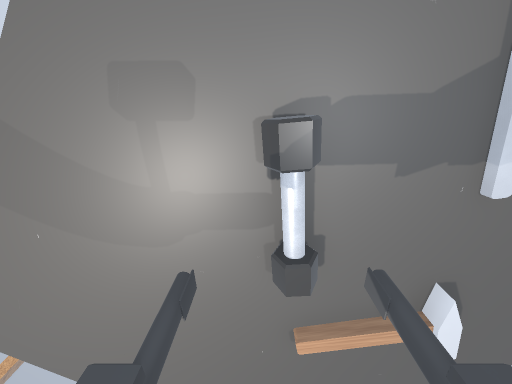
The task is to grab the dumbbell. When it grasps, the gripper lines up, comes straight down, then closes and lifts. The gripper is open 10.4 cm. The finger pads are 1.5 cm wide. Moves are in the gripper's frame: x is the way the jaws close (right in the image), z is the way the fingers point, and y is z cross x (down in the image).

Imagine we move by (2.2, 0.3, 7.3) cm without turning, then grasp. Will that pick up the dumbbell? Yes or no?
No
